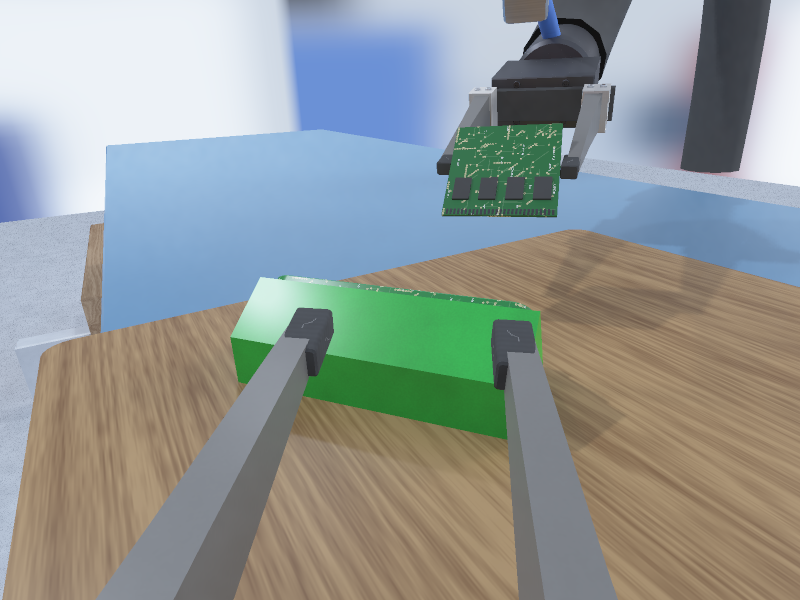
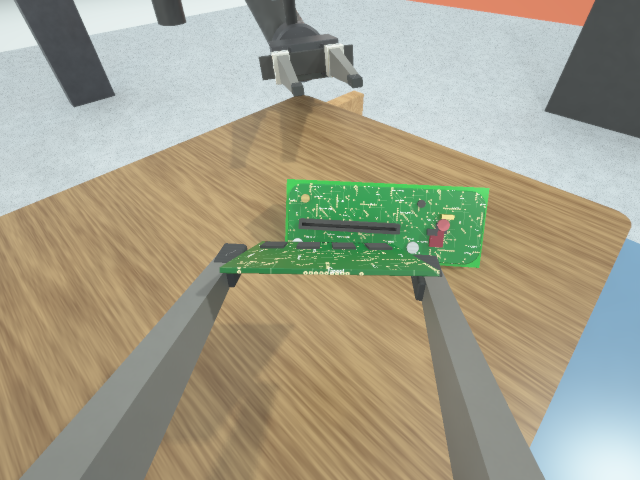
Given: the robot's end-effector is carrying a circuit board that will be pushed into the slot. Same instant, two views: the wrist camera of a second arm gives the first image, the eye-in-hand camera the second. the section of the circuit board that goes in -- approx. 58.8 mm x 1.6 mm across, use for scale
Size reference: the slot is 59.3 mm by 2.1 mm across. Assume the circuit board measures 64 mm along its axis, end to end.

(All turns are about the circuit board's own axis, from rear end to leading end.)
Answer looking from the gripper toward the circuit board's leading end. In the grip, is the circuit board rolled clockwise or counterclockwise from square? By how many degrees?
counterclockwise, 2 deg

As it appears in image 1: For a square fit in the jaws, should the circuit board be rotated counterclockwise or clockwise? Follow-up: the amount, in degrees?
counterclockwise, 2 deg

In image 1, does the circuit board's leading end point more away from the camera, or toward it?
toward
